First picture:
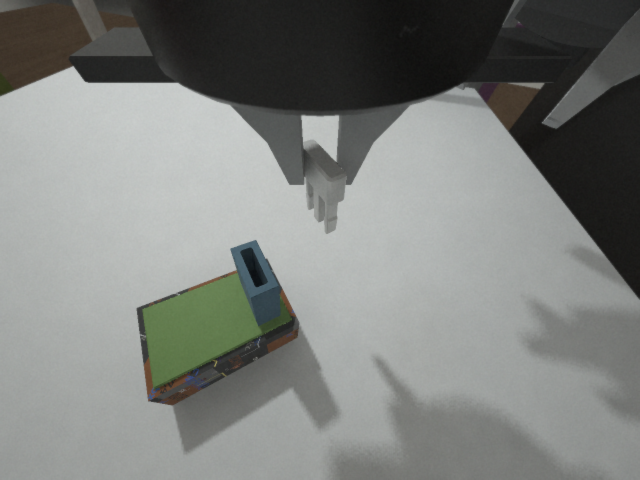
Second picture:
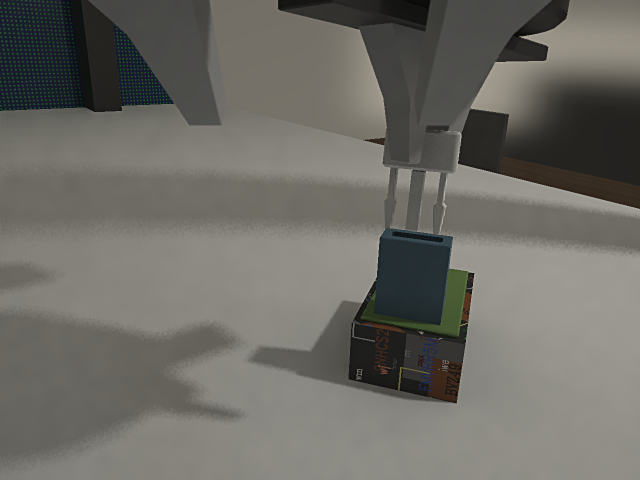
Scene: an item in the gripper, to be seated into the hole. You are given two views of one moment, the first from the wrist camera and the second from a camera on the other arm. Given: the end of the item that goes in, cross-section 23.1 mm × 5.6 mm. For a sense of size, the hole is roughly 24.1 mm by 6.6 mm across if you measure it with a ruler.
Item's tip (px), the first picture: [320, 218]
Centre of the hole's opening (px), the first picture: [253, 266]
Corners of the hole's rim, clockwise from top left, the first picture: [239, 251], [251, 246], [268, 282], [255, 288]
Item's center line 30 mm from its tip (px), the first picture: [321, 172]
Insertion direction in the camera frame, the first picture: [-0.11, 0.62, 0.78]
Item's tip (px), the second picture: [412, 230]
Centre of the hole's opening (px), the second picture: [416, 236]
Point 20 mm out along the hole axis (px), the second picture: [420, 195]
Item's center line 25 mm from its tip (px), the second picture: [419, 164]
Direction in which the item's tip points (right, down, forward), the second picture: [-0.07, 0.97, 0.24]
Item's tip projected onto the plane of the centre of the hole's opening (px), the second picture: [408, 269]
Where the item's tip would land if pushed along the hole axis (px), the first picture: [317, 237]
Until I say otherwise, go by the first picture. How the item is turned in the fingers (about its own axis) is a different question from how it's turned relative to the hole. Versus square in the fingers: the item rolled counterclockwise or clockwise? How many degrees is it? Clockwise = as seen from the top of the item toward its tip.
Counterclockwise, 30 deg
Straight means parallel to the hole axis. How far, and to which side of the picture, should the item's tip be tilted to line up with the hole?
7° to the left
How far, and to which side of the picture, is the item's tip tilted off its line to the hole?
7° to the right
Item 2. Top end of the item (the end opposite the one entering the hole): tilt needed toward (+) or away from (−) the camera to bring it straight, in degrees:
-3°
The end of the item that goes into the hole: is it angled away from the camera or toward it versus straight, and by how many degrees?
Away from the camera, 3°
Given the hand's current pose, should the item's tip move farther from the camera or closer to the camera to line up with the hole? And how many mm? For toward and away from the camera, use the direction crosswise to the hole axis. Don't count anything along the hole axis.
Closer, 19.0 mm
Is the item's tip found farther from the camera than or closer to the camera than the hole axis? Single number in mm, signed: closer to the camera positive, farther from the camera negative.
-19.0
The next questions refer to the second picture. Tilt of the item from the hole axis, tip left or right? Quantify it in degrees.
Left, 1 deg
